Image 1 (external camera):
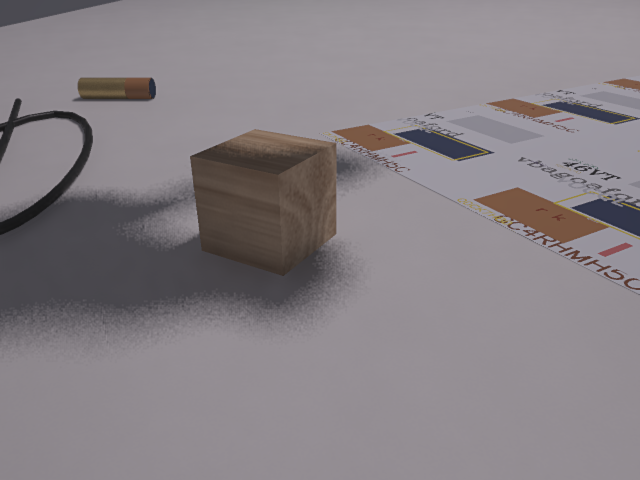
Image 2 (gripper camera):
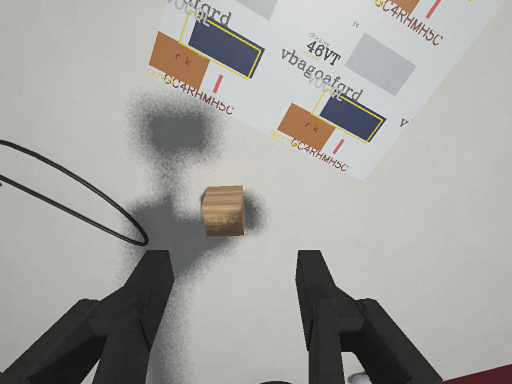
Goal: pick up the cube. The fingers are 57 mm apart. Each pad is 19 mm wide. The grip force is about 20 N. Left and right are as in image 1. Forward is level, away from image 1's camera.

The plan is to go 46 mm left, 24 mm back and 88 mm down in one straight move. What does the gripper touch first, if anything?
Nothing
